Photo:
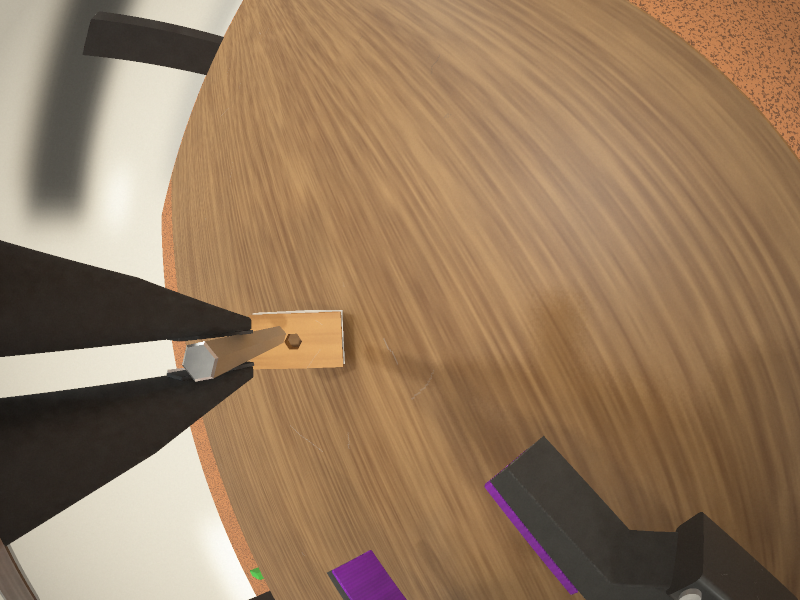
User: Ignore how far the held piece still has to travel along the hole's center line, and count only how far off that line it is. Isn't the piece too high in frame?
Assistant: Yes
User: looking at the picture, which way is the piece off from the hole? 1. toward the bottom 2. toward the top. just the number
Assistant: 2
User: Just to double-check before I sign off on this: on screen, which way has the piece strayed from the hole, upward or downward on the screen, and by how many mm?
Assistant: Upward, 5.6 mm
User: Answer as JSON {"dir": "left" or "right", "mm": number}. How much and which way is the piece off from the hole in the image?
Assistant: {"dir": "left", "mm": 2.1}
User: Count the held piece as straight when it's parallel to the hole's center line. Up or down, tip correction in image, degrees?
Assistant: Up 2°
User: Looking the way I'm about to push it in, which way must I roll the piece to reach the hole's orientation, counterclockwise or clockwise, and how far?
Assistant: Clockwise, 10°.
